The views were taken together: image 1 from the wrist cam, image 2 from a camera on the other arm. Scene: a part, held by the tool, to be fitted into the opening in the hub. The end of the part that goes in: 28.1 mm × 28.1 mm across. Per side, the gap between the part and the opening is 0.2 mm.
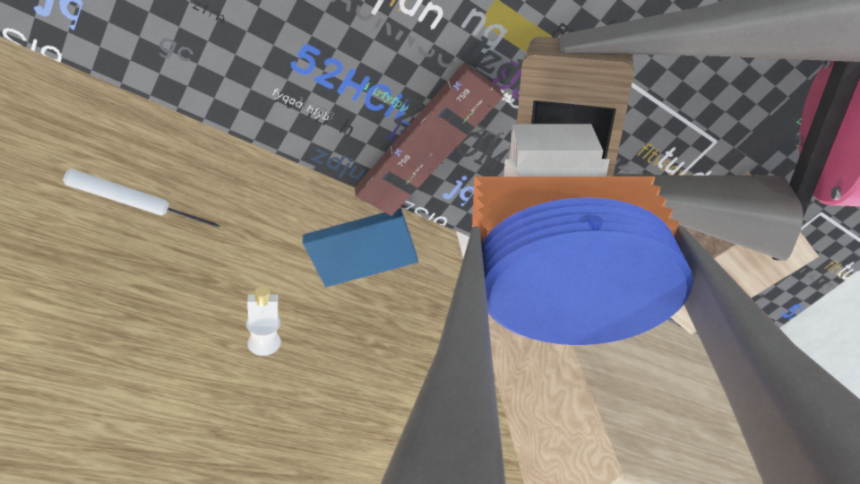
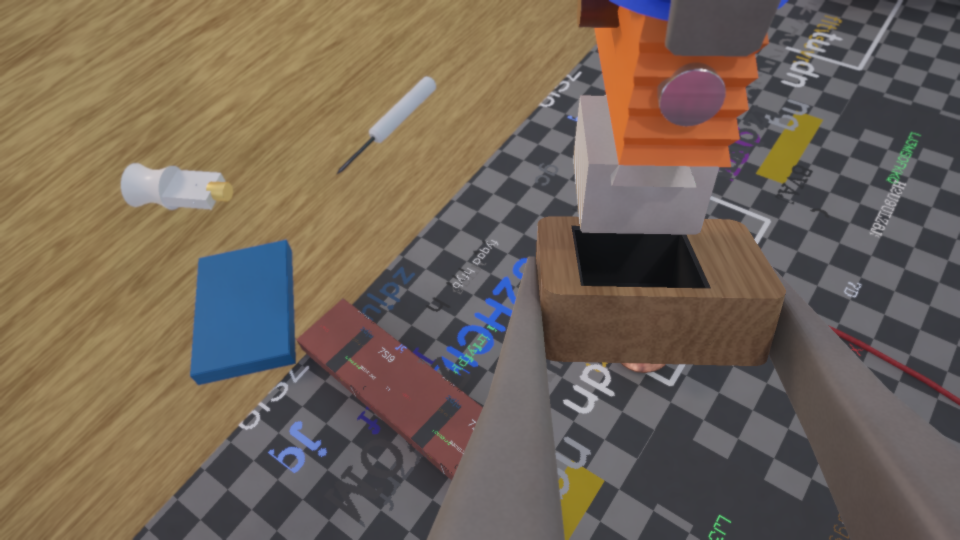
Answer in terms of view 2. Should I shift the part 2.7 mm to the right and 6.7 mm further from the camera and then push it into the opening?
No. That move goes the wrong way. Tilt the part's rear end 3° to the left and 13° further from the camera, pivoting on its leading end. Move the part 2.7 mm to the right and 6.7 mm nearer to the camera. Then push it straight in.
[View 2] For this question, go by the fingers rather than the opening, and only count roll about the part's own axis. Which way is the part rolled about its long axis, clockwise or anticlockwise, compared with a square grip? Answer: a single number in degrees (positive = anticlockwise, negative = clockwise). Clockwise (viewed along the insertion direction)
0
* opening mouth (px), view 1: x=568, y=140
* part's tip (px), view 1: x=546, y=156
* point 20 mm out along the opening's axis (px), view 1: x=565, y=166
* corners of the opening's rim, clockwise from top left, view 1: x=535, y=102, x=613, y=110, x=600, y=177, x=528, y=168
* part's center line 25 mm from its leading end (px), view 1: x=557, y=193
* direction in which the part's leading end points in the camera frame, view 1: [0.00, -0.60, 0.80]
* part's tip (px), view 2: x=632, y=198
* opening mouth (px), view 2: x=635, y=254
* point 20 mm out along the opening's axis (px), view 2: x=645, y=181
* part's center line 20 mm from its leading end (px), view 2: x=644, y=130
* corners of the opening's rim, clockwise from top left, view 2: x=574, y=227, x=680, y=229, x=706, y=286, x=584, y=284
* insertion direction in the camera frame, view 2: [0.00, 0.86, 0.52]
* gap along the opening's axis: 12.3 mm
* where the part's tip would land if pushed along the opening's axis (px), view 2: x=626, y=240
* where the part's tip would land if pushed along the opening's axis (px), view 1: x=549, y=141
